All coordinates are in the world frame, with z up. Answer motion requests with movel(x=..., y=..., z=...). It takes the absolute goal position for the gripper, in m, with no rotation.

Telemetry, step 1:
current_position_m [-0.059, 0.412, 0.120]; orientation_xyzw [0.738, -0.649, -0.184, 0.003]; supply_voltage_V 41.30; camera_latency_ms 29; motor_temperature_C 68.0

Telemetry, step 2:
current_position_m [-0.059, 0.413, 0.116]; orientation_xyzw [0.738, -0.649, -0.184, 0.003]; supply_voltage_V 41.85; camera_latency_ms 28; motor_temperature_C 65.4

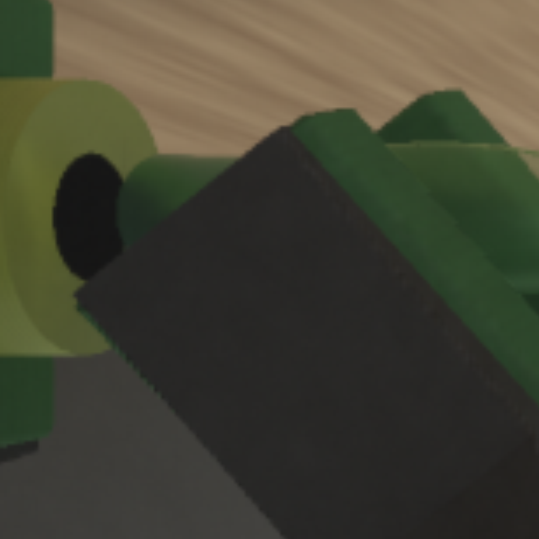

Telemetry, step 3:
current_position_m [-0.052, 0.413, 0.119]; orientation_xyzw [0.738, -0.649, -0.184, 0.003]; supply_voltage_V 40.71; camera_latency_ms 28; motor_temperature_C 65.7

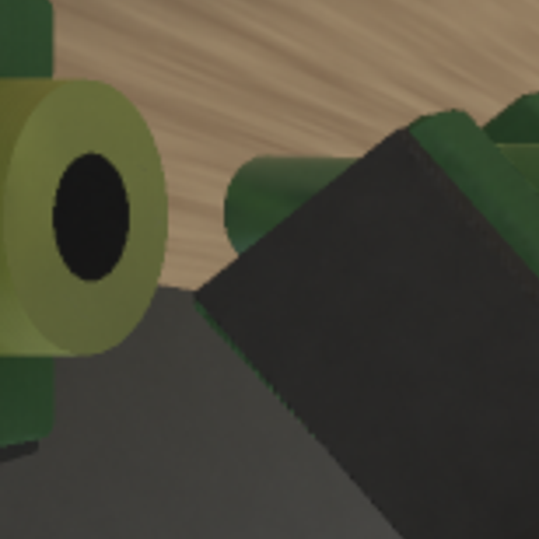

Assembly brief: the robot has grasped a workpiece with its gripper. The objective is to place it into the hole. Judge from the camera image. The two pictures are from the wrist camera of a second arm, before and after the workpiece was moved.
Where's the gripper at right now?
[-0.052, 0.413, 0.119]
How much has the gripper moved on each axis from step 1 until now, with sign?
[0.007, 0.001, -0.001]
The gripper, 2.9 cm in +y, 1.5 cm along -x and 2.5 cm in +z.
movel(x=-0.067, y=0.442, z=0.144)
